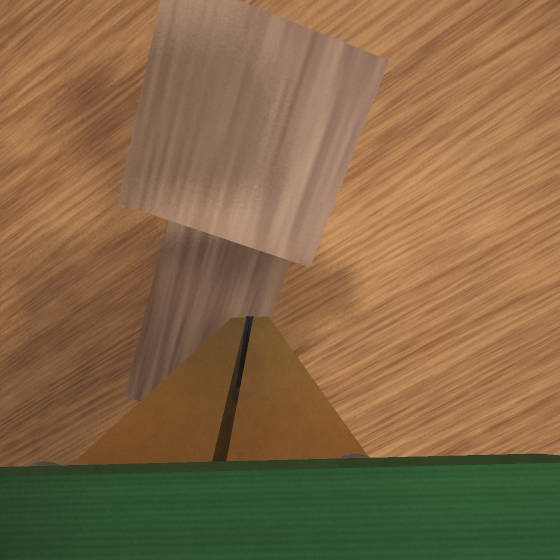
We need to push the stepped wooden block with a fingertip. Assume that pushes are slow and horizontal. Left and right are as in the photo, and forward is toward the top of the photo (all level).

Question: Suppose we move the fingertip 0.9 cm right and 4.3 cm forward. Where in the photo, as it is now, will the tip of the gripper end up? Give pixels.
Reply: [281, 167]

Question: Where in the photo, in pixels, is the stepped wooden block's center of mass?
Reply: [239, 204]

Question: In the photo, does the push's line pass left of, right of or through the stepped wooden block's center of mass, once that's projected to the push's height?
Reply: Right of it

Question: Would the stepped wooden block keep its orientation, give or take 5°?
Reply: No

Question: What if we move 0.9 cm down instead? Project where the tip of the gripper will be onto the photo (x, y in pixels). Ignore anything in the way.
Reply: [253, 313]

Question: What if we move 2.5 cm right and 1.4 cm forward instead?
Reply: [339, 276]

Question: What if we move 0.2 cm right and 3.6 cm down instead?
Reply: [263, 285]

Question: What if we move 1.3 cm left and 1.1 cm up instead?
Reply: [197, 342]

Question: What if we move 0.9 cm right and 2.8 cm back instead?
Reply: [282, 408]

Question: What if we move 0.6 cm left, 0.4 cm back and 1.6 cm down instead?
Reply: [236, 316]

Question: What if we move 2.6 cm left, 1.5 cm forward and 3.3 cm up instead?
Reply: [93, 320]
